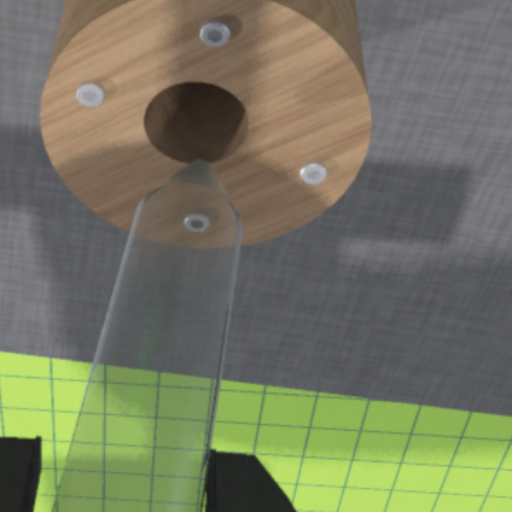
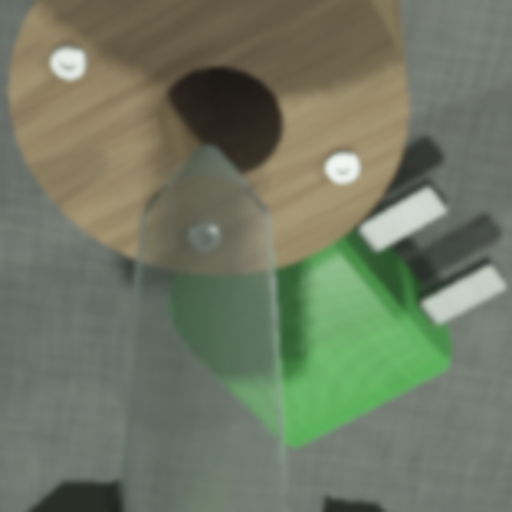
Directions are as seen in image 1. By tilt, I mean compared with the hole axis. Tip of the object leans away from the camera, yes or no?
Yes
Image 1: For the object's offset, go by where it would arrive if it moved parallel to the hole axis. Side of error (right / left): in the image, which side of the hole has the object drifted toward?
Right
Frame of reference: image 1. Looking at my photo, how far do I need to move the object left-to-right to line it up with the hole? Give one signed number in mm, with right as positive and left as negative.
-1 mm
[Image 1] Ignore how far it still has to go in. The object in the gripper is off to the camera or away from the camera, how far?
Away from the camera, 1 mm.
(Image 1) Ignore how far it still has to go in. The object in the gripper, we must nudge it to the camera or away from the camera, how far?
To the camera, 1 mm.
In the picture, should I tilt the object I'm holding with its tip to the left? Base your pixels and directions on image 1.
Yes
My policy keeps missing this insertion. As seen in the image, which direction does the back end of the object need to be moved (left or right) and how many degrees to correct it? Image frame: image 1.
Right, 5 degrees
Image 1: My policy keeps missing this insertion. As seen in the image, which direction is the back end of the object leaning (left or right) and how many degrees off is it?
Left, 5 degrees
